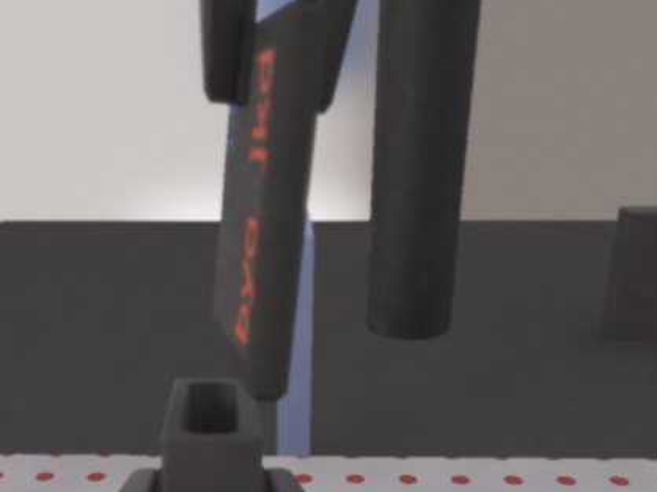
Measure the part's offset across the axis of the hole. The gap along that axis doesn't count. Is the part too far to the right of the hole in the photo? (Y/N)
Y
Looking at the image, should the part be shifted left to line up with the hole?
Yes
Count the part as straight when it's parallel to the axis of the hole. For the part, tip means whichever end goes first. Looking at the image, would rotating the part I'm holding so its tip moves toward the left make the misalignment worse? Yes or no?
Yes
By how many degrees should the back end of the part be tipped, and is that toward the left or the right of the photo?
5°, toward the left.
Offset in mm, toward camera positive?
8.0 mm
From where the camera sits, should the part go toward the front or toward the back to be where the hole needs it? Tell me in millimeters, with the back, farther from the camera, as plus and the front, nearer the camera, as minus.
+8.0 mm
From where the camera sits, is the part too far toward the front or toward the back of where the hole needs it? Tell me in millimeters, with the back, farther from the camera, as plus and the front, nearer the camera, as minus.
-8.0 mm
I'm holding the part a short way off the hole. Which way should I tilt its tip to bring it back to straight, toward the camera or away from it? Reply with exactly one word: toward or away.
toward
